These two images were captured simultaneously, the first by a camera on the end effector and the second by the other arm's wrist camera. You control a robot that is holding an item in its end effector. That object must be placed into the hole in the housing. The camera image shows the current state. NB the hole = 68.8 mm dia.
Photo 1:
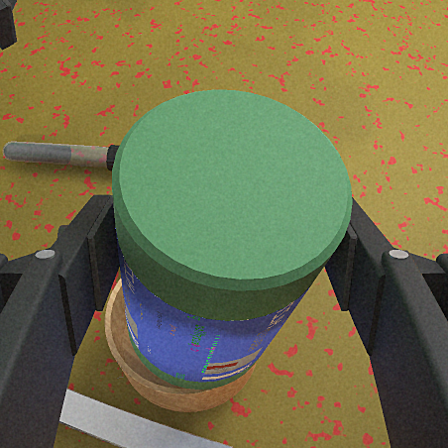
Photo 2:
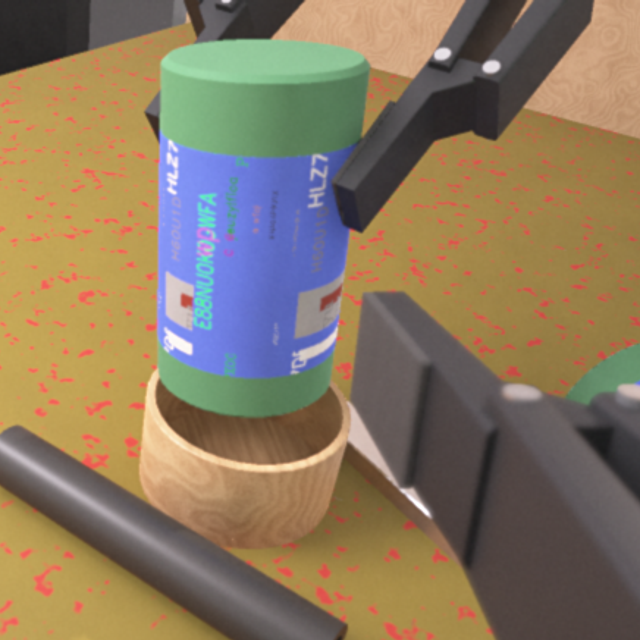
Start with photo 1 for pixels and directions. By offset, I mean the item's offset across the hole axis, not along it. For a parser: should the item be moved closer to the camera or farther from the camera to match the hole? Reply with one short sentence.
It should be moved farther from the camera.
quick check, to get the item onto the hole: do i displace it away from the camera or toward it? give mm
away from the camera, 5.8 mm
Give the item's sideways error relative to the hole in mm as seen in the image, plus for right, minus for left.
+6.2 mm
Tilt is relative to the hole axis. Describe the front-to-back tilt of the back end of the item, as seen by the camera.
Leaning toward the camera
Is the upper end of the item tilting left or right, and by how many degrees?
Right, 7 degrees
